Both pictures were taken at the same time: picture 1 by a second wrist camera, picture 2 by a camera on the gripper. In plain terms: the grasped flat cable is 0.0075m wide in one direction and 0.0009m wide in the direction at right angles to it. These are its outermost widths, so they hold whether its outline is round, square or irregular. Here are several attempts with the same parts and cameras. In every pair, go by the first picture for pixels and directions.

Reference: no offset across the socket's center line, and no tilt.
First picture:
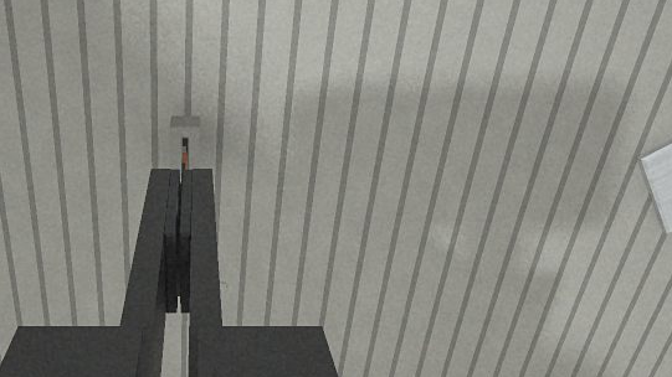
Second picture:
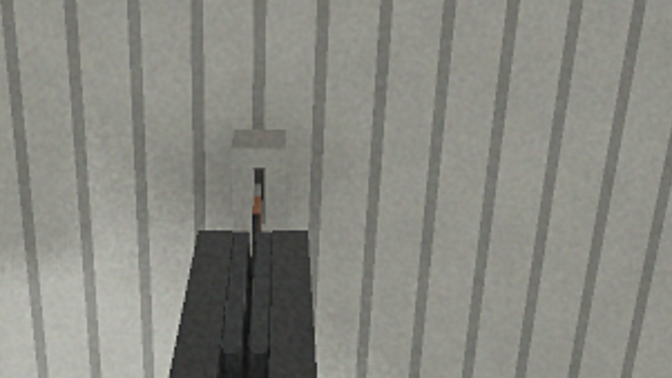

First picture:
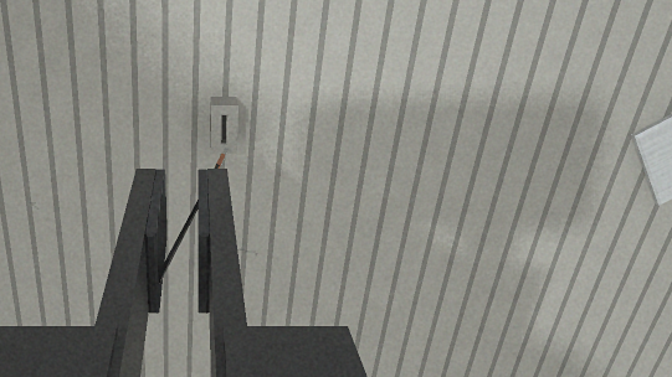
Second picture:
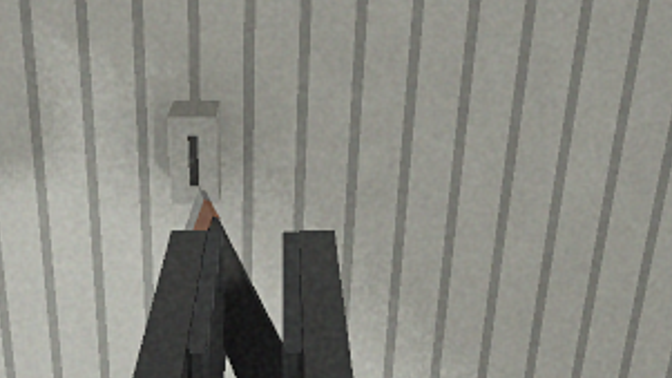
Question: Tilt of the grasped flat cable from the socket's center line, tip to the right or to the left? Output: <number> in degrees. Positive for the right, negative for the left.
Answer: 14
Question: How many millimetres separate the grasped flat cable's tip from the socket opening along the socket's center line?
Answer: 21.9 mm

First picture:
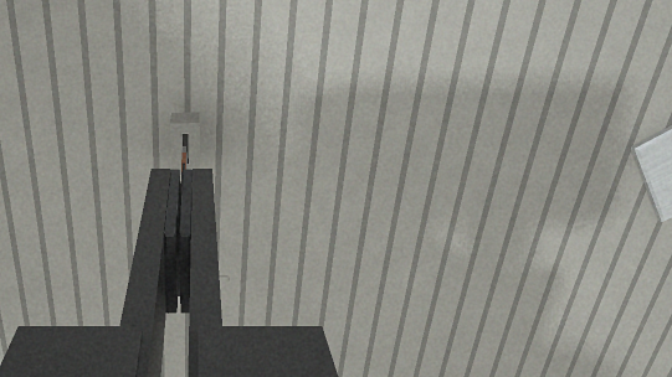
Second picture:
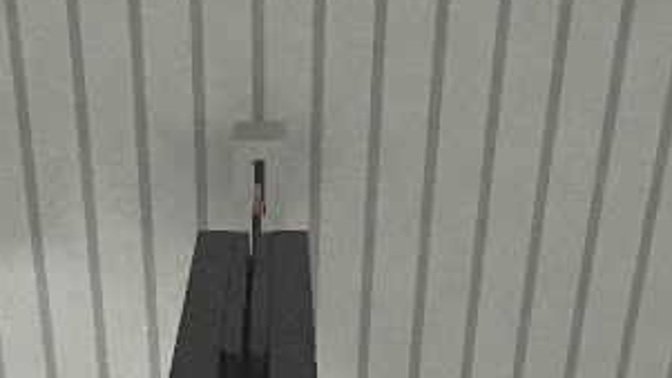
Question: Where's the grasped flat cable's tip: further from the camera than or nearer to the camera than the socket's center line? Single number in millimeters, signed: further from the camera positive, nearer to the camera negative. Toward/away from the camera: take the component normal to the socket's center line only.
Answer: -0.1
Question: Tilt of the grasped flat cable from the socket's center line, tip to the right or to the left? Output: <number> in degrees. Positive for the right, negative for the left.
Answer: 0
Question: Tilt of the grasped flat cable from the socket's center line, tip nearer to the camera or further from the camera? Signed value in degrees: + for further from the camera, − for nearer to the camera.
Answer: 0
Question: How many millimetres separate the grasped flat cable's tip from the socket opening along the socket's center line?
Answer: 8.0 mm
